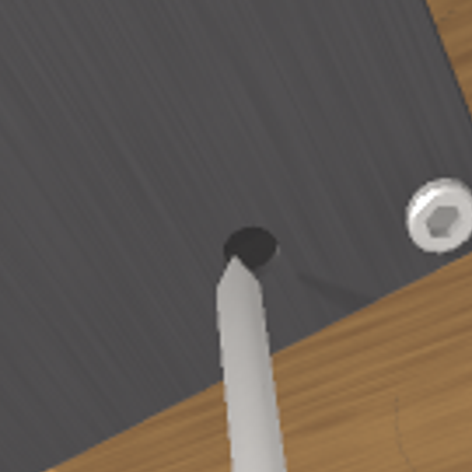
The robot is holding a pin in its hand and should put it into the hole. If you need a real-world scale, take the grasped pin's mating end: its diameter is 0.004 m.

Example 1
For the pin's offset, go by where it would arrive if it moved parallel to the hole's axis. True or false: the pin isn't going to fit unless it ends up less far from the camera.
False
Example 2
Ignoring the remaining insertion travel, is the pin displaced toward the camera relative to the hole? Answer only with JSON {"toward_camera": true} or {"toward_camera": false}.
{"toward_camera": true}
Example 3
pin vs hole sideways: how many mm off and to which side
1.6 mm, left
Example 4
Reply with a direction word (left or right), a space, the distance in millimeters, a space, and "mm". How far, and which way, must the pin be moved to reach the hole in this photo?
right 1.6 mm
